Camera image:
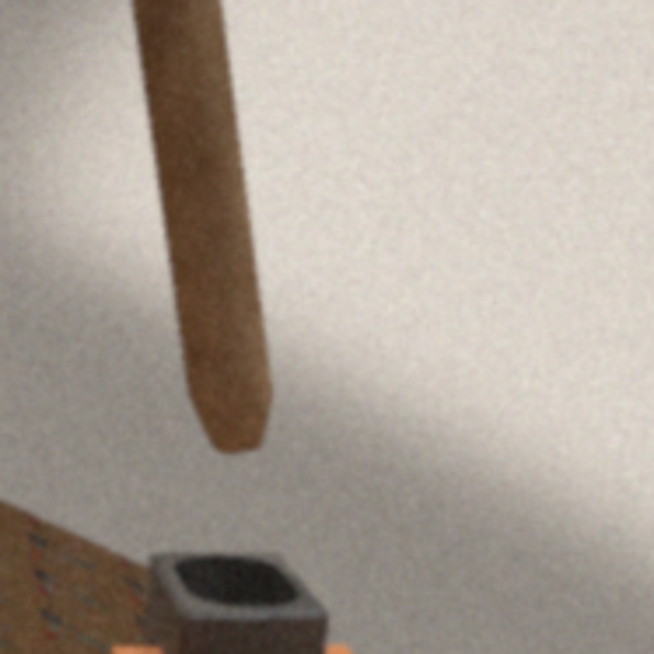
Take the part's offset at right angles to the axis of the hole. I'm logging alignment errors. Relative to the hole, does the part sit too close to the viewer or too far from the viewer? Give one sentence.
It sits too far from the viewer.
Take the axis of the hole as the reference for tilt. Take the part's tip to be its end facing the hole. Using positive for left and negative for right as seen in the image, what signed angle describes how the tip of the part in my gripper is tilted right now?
-11°
